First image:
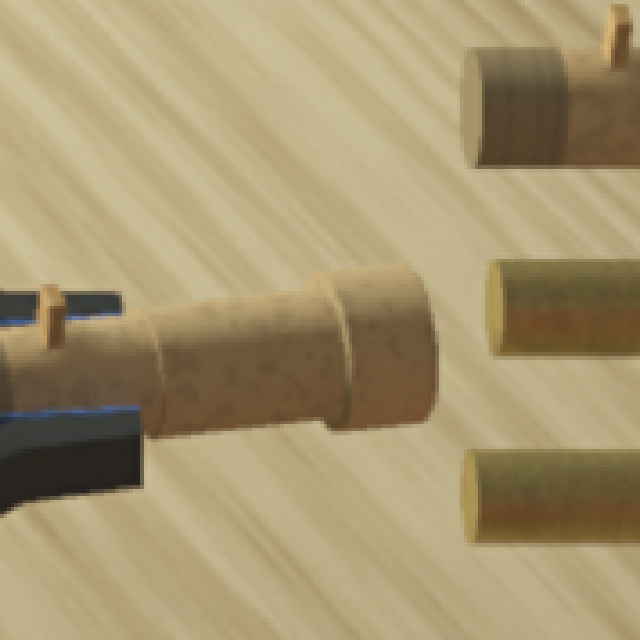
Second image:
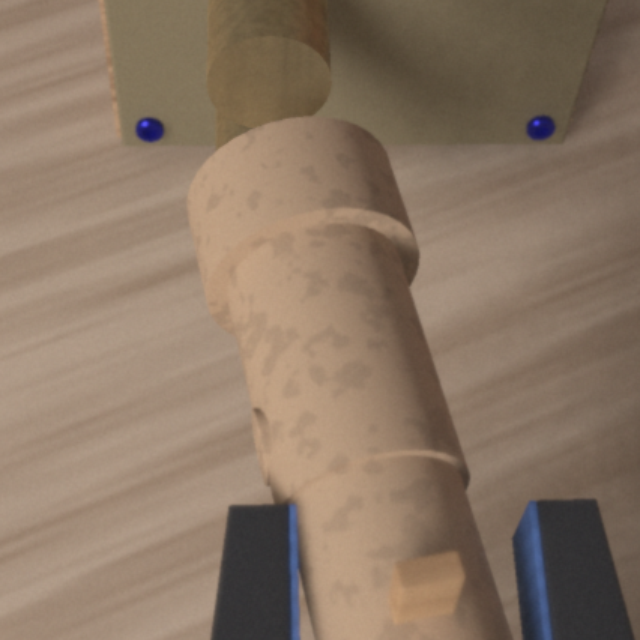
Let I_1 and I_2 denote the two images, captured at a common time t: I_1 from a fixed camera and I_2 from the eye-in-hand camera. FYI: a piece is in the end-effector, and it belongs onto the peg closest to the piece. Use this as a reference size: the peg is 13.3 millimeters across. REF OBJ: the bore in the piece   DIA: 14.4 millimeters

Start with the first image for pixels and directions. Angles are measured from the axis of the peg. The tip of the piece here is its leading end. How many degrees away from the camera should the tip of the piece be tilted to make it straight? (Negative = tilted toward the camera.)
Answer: -9°

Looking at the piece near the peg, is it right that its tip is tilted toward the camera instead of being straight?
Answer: No

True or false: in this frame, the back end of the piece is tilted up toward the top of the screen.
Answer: False

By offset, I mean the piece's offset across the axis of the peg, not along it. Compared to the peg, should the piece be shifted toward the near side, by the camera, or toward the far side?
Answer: Toward the near side, 1.2 mm.

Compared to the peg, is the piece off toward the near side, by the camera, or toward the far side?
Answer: Toward the far side, 1.2 mm.

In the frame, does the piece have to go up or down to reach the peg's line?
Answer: It has to go up in the frame.
